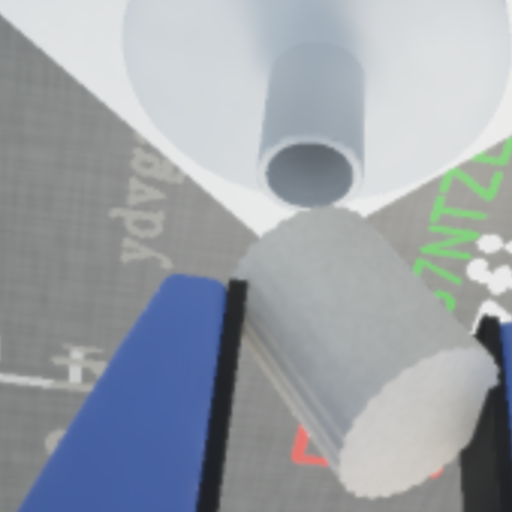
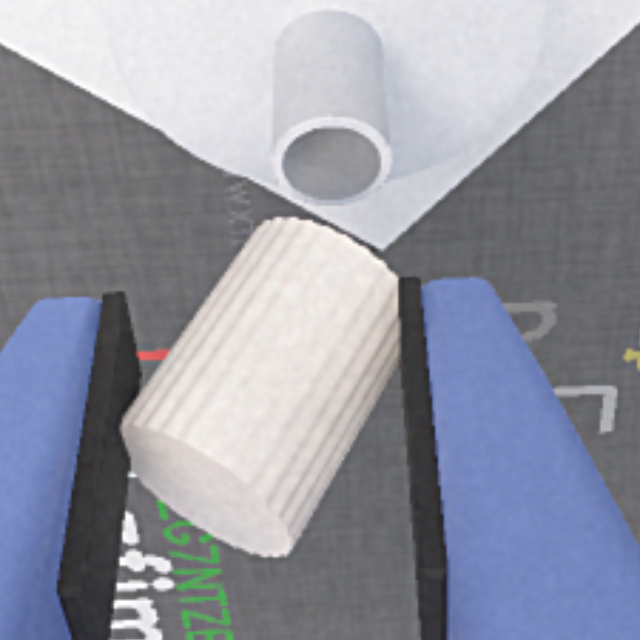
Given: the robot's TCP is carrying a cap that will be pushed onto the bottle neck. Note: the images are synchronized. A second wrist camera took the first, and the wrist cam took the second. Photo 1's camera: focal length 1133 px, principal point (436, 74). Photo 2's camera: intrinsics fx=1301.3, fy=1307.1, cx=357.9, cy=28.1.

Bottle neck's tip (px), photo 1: (309, 176)
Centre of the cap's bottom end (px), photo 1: (302, 274)
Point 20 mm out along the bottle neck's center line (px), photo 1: (296, 341)
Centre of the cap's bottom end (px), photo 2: (334, 282)
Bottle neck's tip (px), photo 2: (331, 164)
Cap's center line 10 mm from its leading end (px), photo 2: (266, 389)
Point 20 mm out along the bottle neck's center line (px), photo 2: (336, 354)
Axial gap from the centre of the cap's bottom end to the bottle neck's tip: 12.9 mm
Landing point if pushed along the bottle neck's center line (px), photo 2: (331, 166)
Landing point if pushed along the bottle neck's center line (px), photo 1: (310, 174)
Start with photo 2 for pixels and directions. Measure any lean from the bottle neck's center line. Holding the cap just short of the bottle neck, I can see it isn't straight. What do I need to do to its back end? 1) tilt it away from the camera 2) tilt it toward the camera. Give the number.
2
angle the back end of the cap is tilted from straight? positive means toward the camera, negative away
-10°
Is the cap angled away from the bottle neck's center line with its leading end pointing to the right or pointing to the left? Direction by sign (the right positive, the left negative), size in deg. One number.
31
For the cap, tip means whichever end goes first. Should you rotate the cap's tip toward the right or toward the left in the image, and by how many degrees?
Toward the left, 31°
